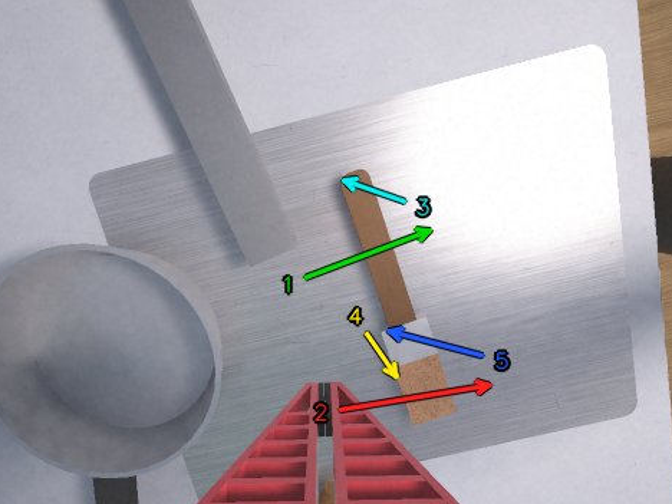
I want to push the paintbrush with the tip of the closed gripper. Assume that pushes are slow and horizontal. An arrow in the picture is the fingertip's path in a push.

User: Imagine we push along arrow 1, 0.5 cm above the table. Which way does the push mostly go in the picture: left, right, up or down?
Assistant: right

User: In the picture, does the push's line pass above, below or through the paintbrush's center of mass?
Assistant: Above it

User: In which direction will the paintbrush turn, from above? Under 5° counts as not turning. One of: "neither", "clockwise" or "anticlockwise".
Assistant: clockwise
